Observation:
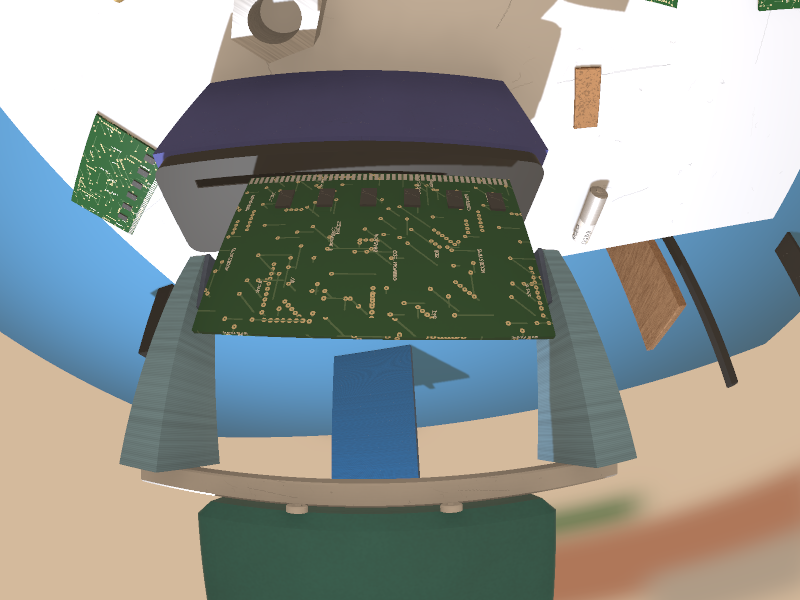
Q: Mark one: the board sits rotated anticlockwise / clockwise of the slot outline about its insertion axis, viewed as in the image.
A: anticlockwise

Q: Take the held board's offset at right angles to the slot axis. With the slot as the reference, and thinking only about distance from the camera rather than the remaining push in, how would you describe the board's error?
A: Closer to the camera than the target

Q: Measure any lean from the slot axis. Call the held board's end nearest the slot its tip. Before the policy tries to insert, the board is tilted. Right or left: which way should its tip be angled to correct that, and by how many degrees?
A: Left, 3 degrees

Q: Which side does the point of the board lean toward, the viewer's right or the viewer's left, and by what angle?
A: The viewer's right, 3°

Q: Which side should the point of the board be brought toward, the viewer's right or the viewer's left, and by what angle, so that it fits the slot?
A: The viewer's left, 3°

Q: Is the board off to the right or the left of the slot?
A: It's off to the right.

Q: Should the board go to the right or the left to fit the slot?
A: It should go to the left.
